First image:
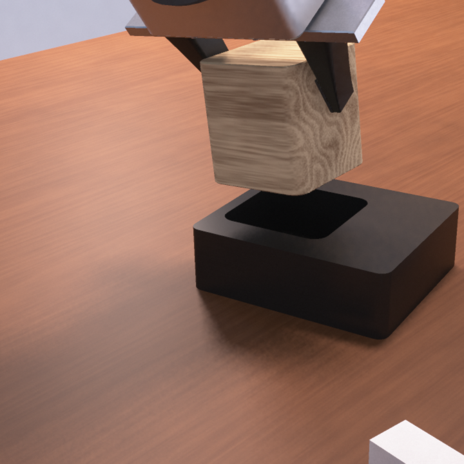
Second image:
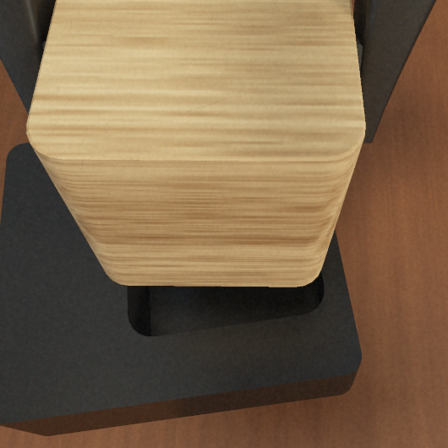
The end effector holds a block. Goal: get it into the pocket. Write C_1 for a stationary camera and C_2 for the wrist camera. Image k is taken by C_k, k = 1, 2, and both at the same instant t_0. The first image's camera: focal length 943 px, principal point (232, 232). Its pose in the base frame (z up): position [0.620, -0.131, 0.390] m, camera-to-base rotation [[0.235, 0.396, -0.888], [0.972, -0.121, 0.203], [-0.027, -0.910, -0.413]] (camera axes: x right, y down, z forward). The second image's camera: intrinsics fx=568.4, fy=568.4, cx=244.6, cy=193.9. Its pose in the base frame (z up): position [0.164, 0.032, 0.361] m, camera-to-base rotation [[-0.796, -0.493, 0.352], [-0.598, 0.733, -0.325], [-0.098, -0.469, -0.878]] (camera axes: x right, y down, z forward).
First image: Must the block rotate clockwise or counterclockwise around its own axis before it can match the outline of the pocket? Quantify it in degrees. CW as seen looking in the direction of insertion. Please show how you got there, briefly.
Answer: Across its leading end, its midline runs from (245, 165) to (336, 178)
Matched to the pocket, that would run from (241, 167) to (339, 176)
So it's rolled about 7° clockwise
Final answer: counterclockwise, 7°
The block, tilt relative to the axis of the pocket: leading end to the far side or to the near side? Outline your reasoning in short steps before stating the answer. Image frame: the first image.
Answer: If it were straight, the block would be seen about 69° from end-on
It's seen about 72° from end-on
Its top leans 72 - 69 = 3° to the far side, so its leading end points to the near side
Final answer: near side
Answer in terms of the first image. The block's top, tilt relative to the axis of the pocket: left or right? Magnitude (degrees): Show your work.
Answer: Leading end at (288, 171)
50 mm back along its center line: (278, 66)
If it were straight, that would be at (288, 67)
The difference has a component of 10.0 px left
At about 2.23 px/mm, that's 10.0 / 2.23 = 4.5 mm
Its top leans asin(4.5 / 50) = 5° that way, so its leading end points right
Final answer: left, 5°
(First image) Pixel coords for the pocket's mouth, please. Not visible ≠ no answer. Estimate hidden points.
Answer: (297, 209)
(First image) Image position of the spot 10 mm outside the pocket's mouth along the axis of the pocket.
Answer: (297, 189)
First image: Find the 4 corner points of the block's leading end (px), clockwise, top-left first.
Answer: (208, 182), (278, 149), (368, 161), (301, 197)
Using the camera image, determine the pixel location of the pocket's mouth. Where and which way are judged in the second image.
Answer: (218, 233)
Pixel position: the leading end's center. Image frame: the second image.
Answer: (215, 189)
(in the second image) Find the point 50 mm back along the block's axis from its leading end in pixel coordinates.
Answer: (204, 56)
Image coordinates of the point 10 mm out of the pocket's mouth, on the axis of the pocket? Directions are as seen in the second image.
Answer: (213, 219)
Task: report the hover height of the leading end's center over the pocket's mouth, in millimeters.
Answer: 19.8 mm
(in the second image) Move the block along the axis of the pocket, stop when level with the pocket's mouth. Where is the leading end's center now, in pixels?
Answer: (225, 221)
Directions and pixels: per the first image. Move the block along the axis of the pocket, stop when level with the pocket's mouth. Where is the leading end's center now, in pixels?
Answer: (288, 210)
